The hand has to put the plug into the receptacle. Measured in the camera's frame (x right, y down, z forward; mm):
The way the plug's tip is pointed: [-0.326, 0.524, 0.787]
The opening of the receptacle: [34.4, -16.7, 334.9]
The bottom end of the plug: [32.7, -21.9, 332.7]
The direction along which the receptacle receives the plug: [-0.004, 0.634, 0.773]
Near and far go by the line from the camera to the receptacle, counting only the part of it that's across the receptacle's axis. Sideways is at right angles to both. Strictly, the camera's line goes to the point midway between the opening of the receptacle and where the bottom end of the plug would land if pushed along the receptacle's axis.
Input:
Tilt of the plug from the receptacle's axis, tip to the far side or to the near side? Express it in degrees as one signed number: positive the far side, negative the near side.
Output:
3
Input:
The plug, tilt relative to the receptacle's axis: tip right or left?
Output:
Left
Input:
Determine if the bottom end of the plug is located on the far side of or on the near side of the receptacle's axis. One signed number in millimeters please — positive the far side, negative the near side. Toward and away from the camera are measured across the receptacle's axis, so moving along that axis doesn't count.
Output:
2.4
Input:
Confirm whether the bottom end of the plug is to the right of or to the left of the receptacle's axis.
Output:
Left
